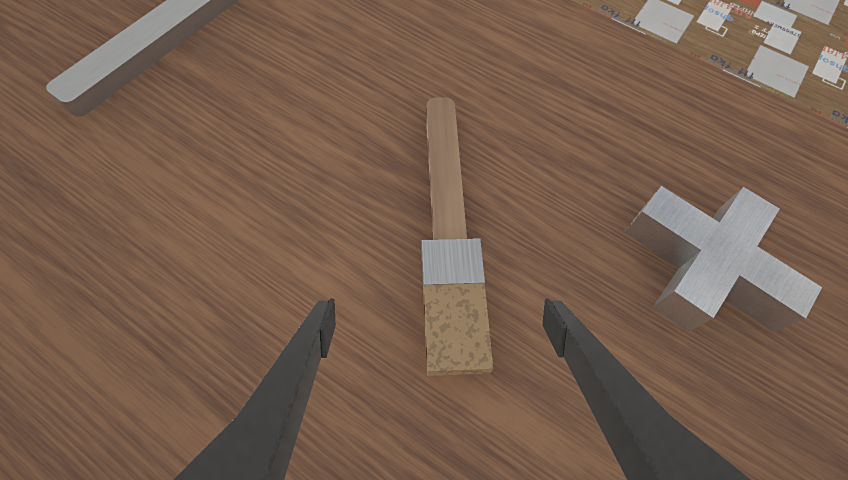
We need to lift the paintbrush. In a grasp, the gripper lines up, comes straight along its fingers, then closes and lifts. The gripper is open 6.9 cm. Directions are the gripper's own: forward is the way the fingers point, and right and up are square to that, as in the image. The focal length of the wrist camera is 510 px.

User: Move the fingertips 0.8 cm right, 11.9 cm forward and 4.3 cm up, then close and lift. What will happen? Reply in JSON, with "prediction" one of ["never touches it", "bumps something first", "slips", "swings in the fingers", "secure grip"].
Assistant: {"prediction": "never touches it"}
